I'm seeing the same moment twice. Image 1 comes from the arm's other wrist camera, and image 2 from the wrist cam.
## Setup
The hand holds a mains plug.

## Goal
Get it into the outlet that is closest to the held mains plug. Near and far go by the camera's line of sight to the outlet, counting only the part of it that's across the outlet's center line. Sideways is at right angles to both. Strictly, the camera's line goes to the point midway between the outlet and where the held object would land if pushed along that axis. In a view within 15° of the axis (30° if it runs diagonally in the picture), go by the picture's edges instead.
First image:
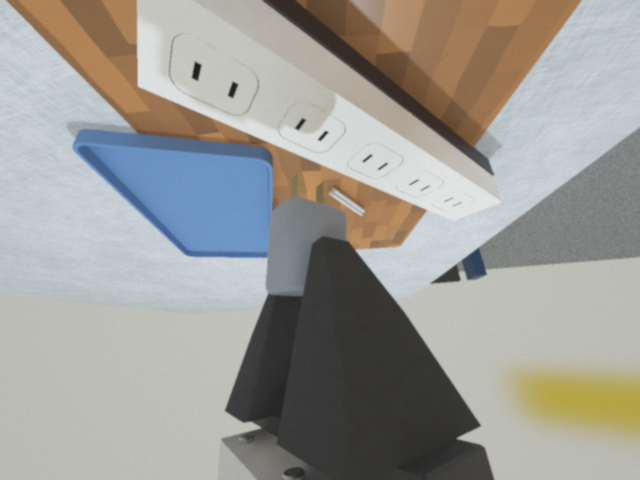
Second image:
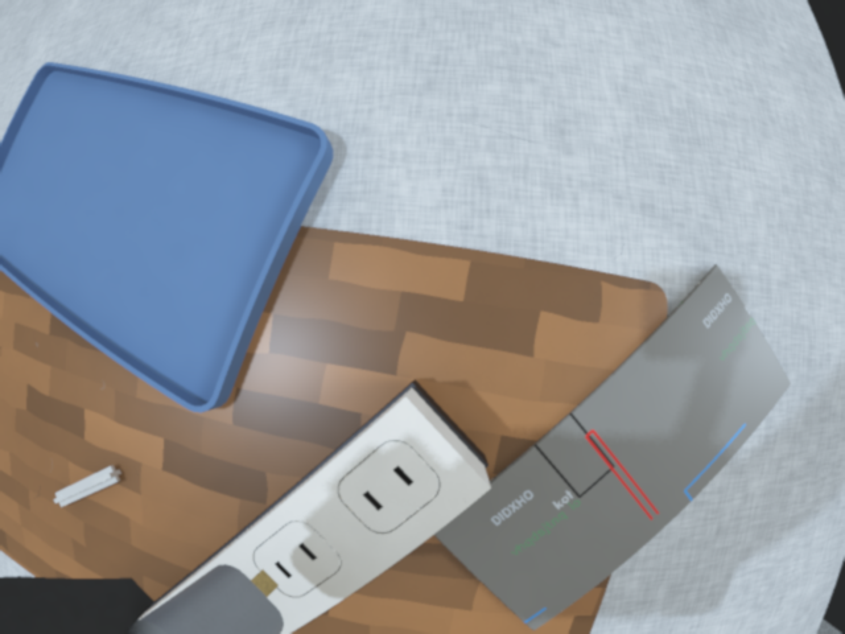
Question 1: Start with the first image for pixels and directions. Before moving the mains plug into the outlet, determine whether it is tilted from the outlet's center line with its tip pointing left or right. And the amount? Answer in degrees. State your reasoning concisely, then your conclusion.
Tip at (309, 179)
30 mm back along its center line: (307, 244)
If it were straight, that would be at (311, 242)
The difference has a component of 3.3 px left
At about 2.48 px/mm, that's 3.3 / 2.48 = 1.3 mm
Its rear end leans asin(1.3 / 30) = 2° that way, so its tip points right
So: Right, 2°
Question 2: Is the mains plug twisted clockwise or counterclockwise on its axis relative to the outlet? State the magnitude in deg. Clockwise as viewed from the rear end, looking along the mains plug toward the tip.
Counterclockwise, 3°
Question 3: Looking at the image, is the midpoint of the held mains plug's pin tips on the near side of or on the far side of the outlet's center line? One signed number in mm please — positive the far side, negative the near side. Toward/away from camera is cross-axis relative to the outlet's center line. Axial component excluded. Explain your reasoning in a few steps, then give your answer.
The first image: tip at (309, 179), outlet at (312, 130)
The second image: tip at (257, 588), outlet at (295, 561)
Let g be the gap along the axis, d the offset away from the first image's camera, and s the offset to the right in the first image
s ≈ -2.2 mm
In the first image it looks 19.9 mm out along the axis: 0.69 g + 0.72 d + 0.01 s = 19.9
In the second image it looks -4.4 mm across the axis (right is positive): -0.94 d + 0.34 s = -4.4
Solving: g = 24.8 mm, d = 3.9 mm
So: 3.9
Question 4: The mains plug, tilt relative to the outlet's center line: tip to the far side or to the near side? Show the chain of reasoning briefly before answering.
If it were straight, the mains plug would be seen about 54° from end-on
It's seen about 58° from end-on
Its rear end leans 58 - 54 = 4° to the far side, so its tip points to the near side
So: Near side
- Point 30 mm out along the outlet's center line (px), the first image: (314, 184)
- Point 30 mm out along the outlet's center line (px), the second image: (262, 608)
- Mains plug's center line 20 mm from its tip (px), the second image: (222, 620)
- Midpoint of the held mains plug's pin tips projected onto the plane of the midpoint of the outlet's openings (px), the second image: (285, 552)
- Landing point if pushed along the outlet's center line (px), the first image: (307, 137)
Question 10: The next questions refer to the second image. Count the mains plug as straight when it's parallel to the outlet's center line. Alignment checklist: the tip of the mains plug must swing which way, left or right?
left
